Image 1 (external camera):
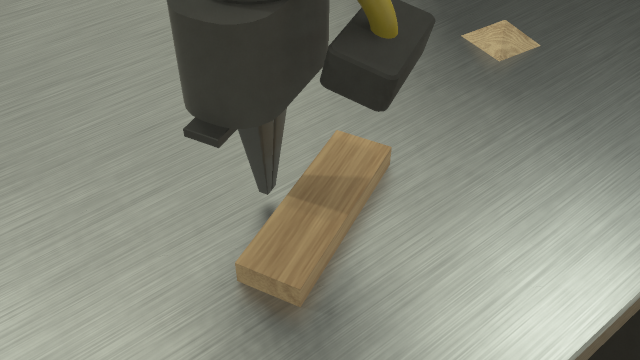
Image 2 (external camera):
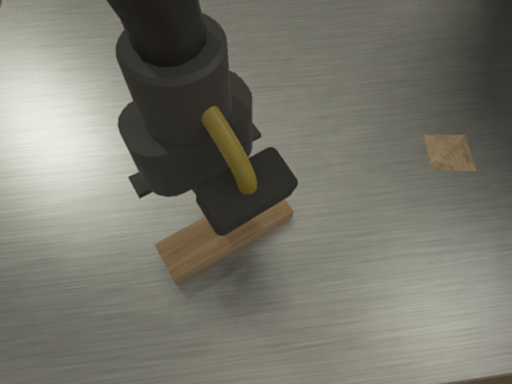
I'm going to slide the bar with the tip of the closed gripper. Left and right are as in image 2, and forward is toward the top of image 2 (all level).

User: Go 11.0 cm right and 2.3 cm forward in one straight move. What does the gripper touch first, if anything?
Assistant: The bar
